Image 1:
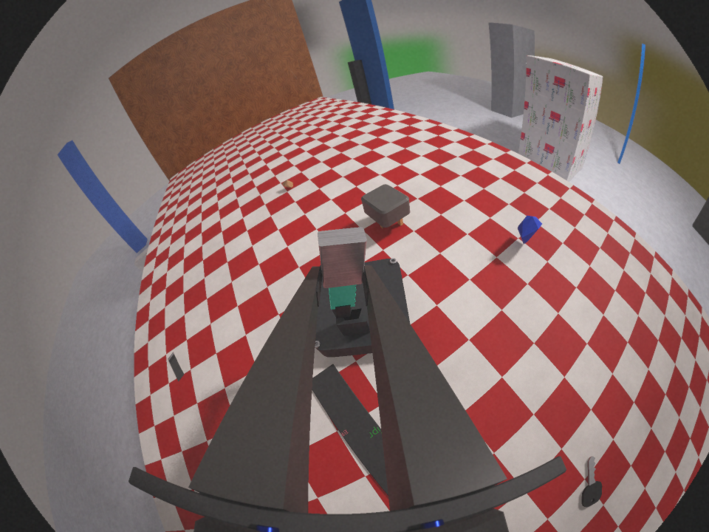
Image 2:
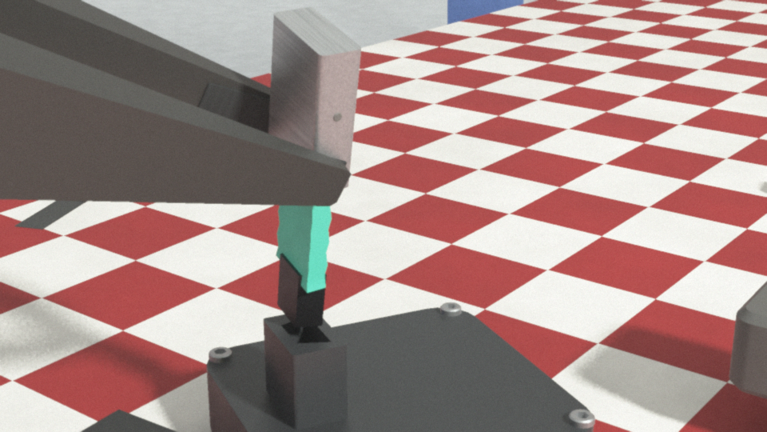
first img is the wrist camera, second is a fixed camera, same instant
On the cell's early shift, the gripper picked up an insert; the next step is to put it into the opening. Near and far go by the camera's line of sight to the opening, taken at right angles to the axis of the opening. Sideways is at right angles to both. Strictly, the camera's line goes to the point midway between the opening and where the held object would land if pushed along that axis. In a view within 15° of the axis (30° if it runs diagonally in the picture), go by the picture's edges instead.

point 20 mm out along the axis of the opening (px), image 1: (344, 301)
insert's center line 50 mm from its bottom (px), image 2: (308, 151)
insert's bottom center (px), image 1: (342, 313)
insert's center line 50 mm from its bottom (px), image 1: (342, 274)
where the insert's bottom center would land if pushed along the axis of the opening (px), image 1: (343, 315)
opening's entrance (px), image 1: (350, 314)

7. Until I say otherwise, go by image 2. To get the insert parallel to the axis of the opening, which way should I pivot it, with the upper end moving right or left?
left

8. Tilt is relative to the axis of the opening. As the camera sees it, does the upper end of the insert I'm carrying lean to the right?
Yes
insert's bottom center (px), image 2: (297, 313)

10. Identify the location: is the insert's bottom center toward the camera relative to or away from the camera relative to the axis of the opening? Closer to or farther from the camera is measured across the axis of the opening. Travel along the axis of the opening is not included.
away
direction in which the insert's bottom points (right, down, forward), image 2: [-0.09, 0.83, 0.55]
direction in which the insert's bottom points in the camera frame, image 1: [-0.04, 0.61, 0.79]

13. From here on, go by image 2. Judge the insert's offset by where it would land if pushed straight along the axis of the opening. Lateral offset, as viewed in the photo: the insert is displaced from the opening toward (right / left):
Left

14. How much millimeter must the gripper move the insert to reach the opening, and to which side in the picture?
1.6 mm to the right
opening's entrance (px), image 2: (303, 331)
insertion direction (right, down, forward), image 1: [0.22, 0.59, 0.78]
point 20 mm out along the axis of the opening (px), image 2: (301, 260)

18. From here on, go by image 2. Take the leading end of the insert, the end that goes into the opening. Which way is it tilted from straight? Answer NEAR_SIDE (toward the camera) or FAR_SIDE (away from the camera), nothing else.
FAR_SIDE

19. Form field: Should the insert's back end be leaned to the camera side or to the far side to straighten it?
The back end should be leaned 14° to the far side.
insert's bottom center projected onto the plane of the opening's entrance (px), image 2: (297, 322)

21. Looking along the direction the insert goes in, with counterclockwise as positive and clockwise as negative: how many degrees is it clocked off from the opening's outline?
8°

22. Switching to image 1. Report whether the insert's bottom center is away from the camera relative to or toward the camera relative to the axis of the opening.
away

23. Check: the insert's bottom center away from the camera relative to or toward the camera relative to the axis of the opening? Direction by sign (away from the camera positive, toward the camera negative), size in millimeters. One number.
2.8

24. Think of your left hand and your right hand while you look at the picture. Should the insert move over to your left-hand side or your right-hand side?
It should move over to the right-hand side.

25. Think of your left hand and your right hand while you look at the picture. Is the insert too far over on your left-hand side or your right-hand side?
It's too far over on the left-hand side.
